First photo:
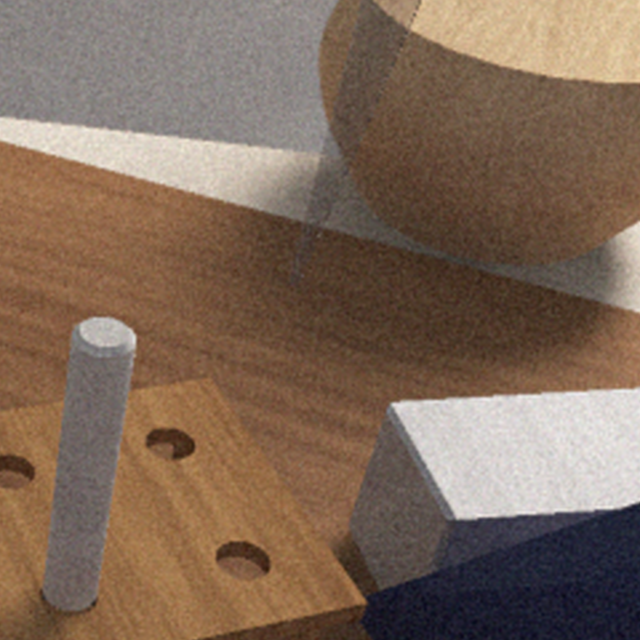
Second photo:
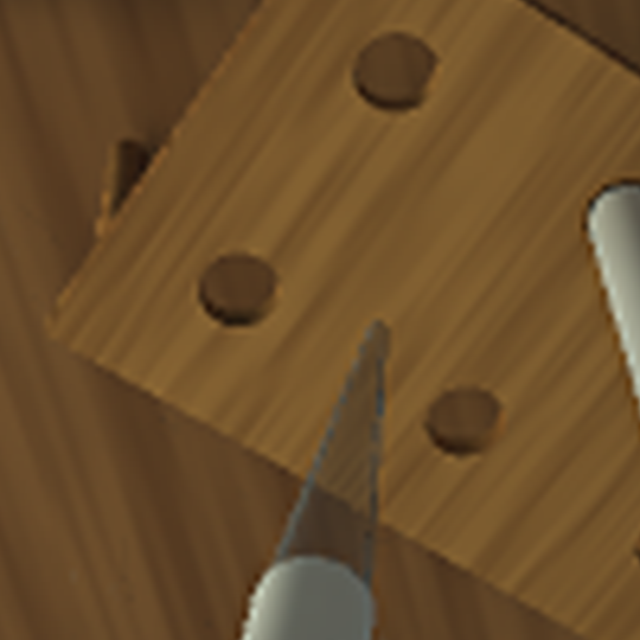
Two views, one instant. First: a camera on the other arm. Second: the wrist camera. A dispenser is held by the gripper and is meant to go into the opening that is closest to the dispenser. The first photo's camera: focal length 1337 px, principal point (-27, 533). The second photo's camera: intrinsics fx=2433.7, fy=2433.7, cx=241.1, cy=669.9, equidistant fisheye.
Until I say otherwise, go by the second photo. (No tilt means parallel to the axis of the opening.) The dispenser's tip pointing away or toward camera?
away
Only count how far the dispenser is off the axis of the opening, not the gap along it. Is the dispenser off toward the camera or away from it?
away
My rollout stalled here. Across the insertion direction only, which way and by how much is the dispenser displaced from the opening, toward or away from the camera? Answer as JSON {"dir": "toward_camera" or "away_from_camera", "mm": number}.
{"dir": "away_from_camera", "mm": 4.3}
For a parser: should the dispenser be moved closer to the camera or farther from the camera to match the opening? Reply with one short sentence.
It should be moved closer to the camera.
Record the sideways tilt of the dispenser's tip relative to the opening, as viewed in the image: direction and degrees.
Right, 8°
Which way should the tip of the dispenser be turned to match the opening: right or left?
Left
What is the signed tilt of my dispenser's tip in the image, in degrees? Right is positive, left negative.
8°
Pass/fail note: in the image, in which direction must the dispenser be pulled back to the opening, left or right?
Right
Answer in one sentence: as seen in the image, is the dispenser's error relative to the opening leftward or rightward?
Its error is leftward.
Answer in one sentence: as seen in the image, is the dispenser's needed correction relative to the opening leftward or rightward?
Its needed correction is rightward.
